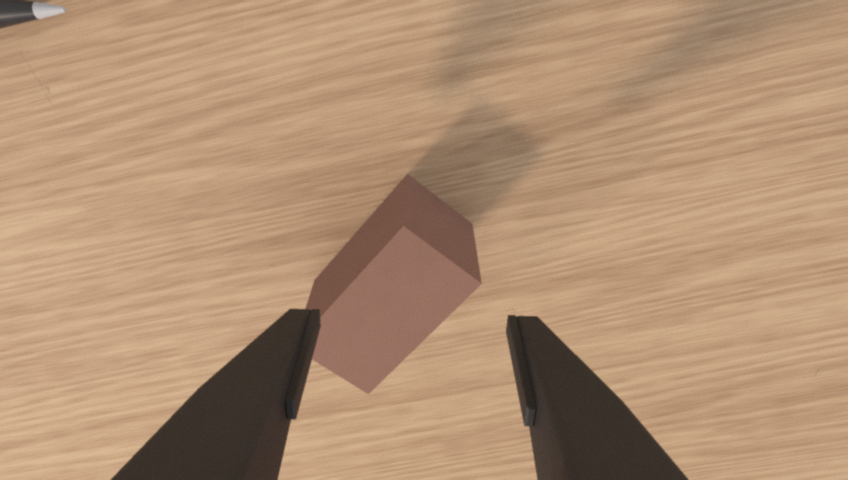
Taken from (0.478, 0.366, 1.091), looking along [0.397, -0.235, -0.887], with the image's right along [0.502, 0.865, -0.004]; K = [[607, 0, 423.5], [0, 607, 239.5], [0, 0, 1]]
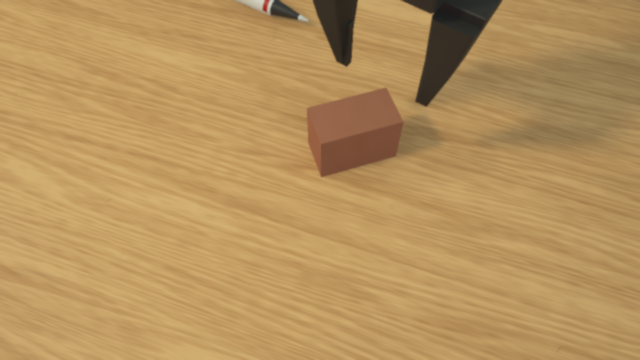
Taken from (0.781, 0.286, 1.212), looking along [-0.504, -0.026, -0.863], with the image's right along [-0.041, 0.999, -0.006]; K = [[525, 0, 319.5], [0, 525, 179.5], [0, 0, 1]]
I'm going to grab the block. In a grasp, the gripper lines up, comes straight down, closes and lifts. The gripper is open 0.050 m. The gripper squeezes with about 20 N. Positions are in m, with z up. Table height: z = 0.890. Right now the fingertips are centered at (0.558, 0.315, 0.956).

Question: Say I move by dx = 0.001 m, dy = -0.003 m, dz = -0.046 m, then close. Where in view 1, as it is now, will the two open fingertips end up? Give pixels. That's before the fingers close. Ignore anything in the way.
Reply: (336, 244) and (484, 249)

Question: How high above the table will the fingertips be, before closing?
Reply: 0.020 m

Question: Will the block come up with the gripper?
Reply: Yes

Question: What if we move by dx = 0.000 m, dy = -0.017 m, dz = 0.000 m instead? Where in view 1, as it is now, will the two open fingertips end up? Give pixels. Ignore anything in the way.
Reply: (270, 342) and (452, 347)

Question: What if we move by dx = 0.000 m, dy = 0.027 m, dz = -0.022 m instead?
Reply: (410, 234) and (582, 240)

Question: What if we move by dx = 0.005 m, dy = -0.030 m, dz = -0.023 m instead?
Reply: (262, 326) and (420, 331)

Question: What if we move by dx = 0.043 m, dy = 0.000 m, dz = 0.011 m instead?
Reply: (402, 449) and (579, 454)
